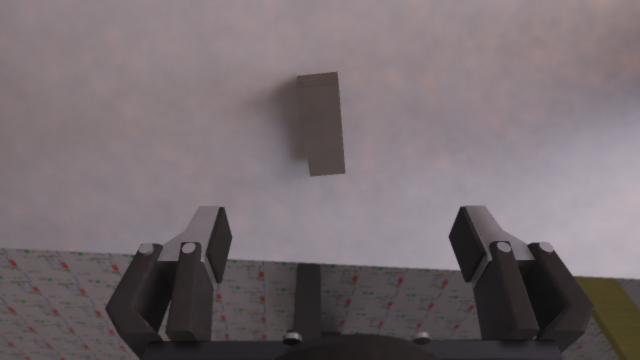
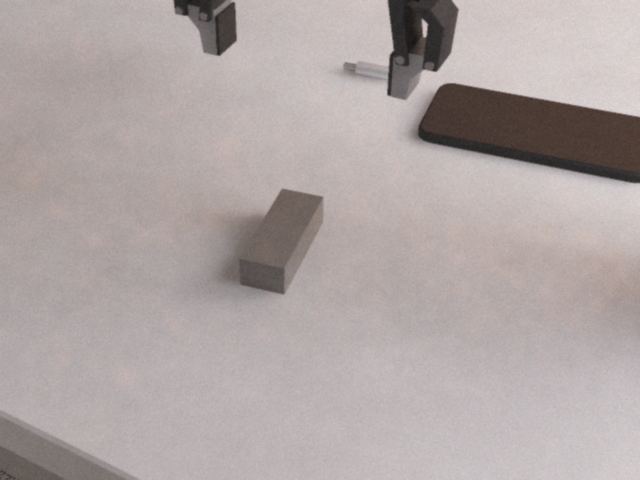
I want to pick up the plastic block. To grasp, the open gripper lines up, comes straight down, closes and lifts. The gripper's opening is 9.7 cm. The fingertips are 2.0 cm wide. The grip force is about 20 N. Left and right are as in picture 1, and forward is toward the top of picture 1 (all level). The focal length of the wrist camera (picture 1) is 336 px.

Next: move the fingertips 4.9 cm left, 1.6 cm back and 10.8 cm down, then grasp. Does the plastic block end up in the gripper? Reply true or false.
false

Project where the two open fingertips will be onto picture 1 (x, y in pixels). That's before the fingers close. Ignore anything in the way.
(193, 121) and (331, 121)
